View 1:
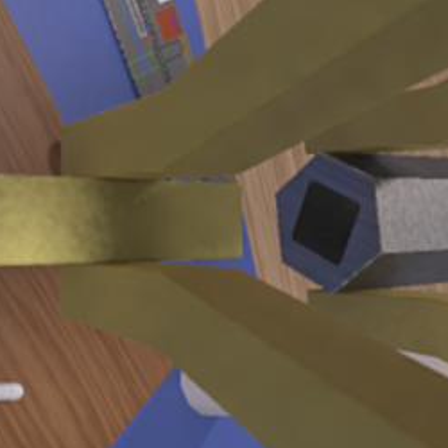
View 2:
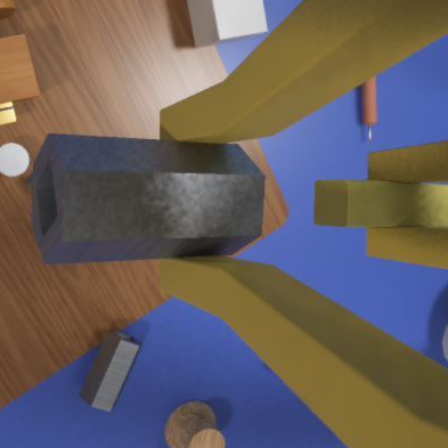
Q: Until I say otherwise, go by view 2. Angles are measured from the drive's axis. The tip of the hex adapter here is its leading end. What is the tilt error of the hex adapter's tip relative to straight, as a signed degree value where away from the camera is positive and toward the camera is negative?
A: -1.7°

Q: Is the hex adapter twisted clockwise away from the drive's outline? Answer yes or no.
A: No

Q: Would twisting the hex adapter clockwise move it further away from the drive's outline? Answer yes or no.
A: No

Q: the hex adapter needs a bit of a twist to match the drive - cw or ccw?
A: cw

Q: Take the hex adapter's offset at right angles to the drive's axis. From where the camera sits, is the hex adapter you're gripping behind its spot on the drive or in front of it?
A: Behind

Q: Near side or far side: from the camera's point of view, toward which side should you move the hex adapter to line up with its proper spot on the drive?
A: Near side

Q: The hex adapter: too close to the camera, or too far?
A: Too far
